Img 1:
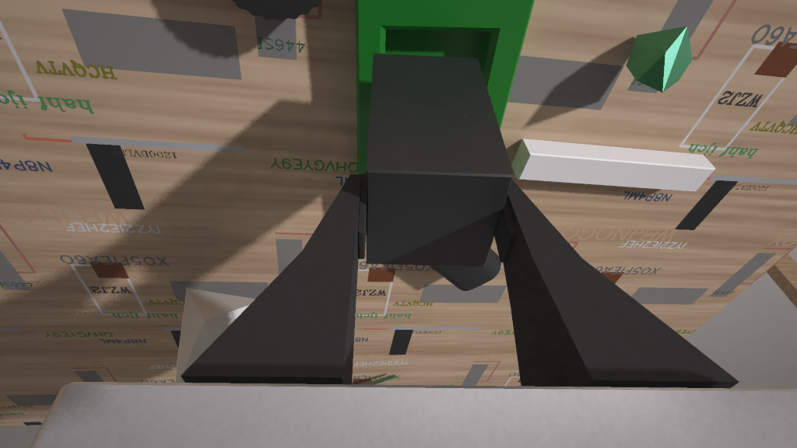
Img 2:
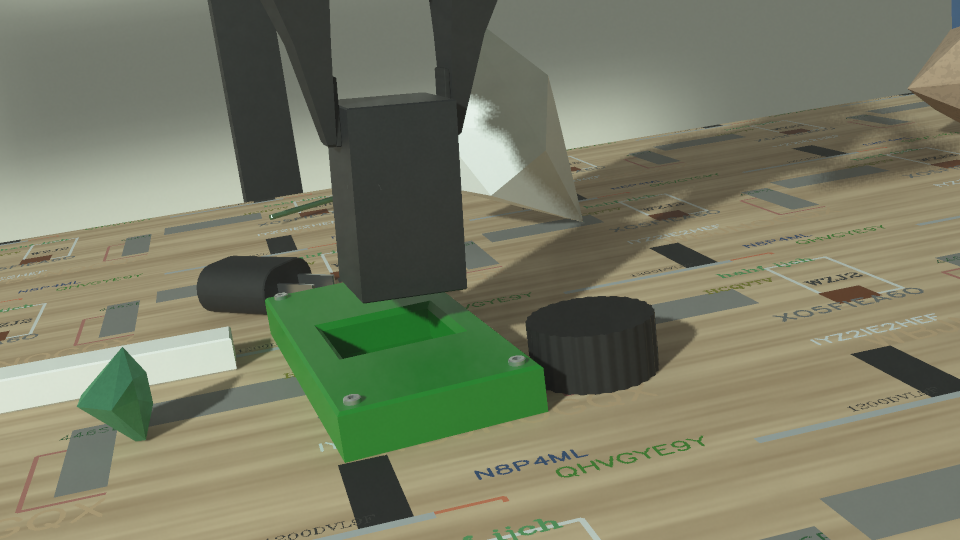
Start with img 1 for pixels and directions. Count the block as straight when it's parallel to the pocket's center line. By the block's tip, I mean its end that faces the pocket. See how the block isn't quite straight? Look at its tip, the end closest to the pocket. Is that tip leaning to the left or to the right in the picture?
Right
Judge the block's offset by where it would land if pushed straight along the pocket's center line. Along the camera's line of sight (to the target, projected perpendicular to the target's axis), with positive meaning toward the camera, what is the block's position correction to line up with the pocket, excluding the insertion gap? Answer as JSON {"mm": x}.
{"mm": -2}
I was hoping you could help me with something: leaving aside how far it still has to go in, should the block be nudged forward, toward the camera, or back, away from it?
back
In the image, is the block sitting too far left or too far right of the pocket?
Left
